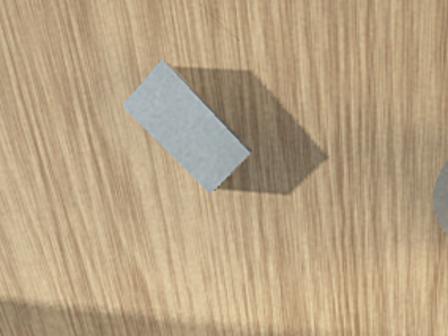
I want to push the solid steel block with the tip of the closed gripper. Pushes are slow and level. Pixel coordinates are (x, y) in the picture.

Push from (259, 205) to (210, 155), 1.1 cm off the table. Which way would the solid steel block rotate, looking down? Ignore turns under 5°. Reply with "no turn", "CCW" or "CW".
no turn
